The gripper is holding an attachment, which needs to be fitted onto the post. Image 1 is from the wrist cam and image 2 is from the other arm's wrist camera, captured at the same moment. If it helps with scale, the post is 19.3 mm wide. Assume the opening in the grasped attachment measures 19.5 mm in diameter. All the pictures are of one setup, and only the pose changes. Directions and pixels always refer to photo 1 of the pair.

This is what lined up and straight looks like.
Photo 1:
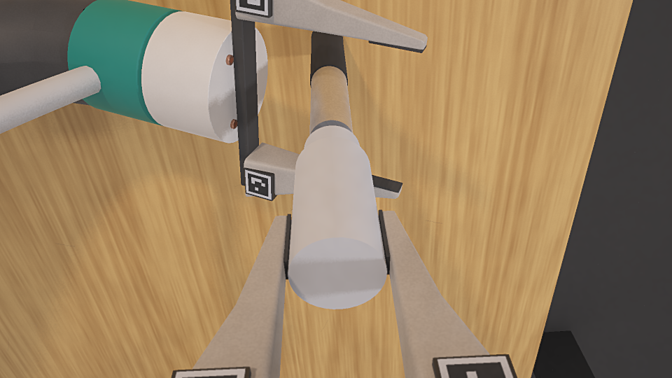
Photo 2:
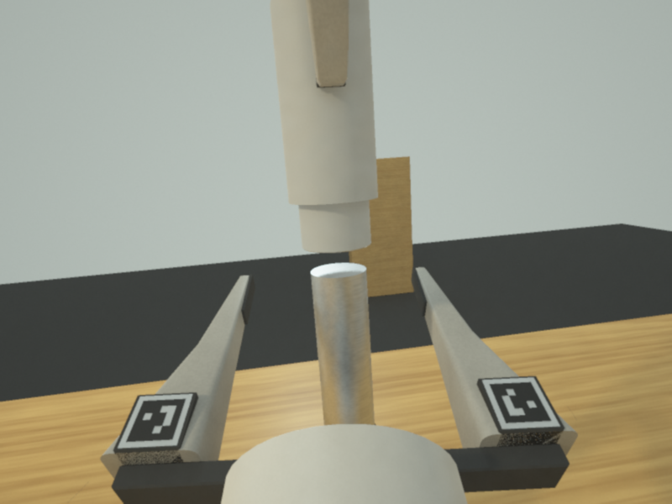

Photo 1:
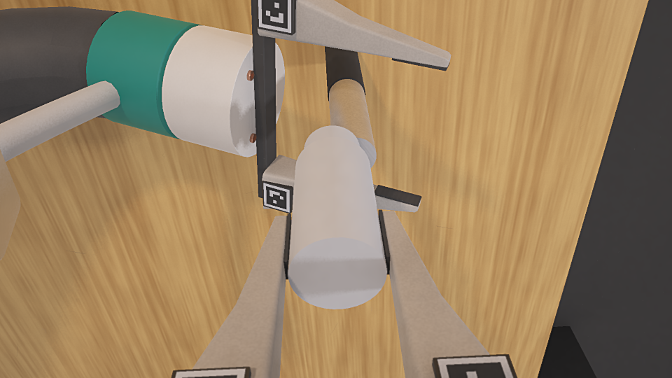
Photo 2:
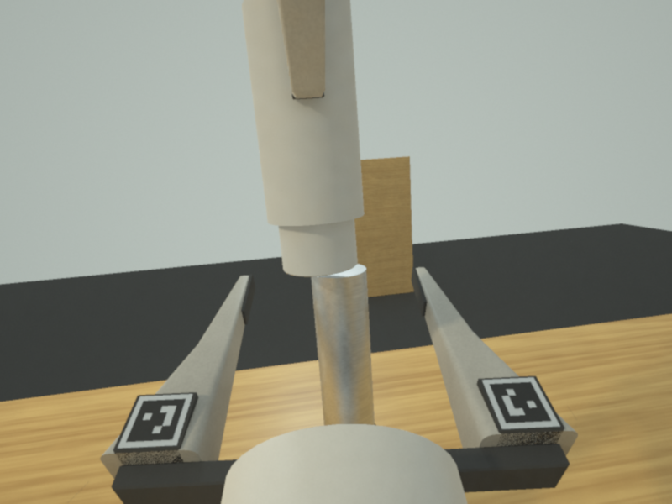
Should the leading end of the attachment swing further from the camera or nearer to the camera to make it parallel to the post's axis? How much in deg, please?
0.7 degrees nearer

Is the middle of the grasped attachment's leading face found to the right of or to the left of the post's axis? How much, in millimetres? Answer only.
9 mm left

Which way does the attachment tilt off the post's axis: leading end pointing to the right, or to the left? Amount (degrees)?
0.4 degrees right

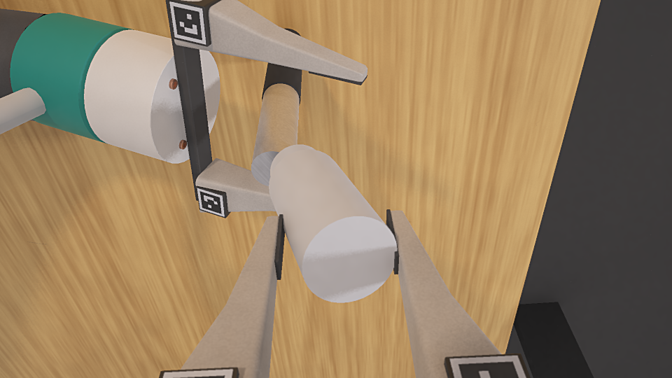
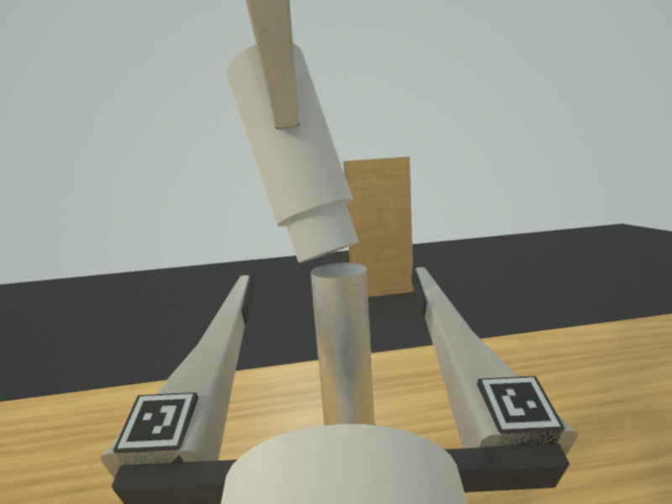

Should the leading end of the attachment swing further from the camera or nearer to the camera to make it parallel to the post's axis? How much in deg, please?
15.9 degrees nearer

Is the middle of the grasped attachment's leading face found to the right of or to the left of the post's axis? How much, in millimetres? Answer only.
10 mm right

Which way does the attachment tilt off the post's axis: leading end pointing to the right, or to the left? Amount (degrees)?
12.7 degrees left

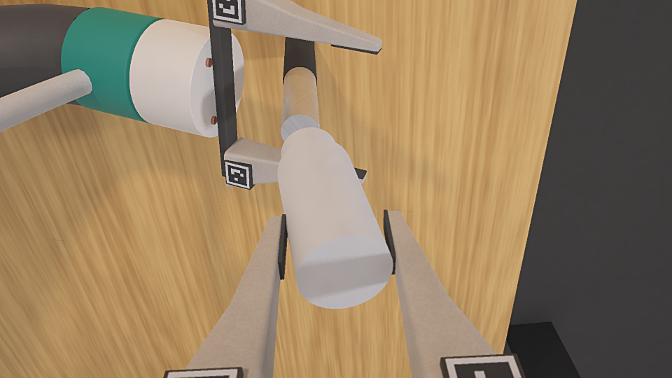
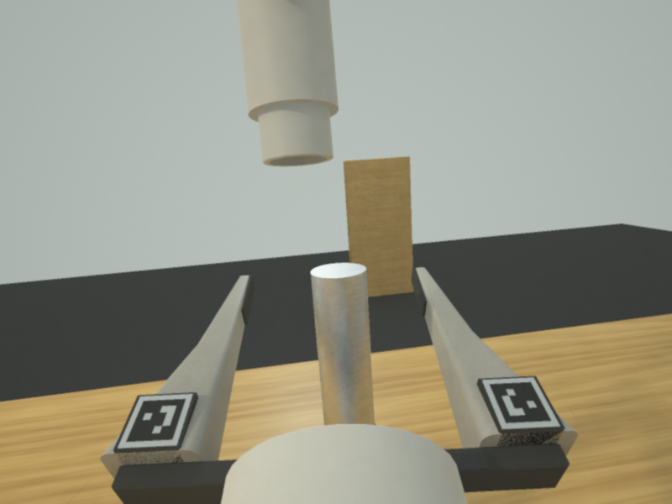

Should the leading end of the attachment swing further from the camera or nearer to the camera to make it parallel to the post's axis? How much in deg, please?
0.5 degrees nearer

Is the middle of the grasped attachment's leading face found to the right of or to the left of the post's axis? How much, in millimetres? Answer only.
4 mm right

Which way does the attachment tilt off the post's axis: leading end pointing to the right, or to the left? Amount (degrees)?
7.4 degrees left

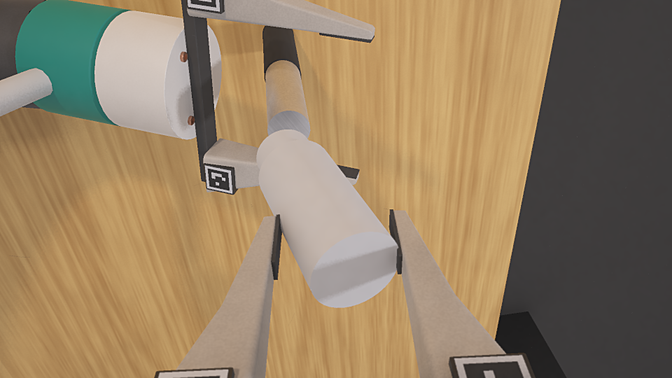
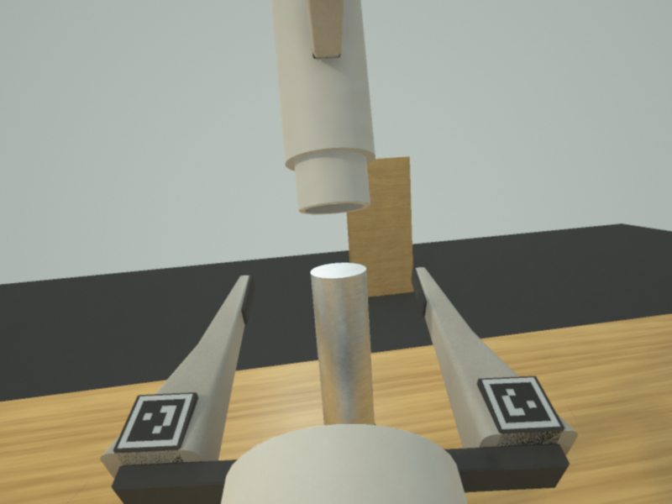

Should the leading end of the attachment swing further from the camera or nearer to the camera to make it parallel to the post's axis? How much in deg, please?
0.5 degrees further

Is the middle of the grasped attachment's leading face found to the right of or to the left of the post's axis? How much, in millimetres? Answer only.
3 mm left

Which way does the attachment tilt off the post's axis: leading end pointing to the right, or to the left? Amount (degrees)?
14.5 degrees left
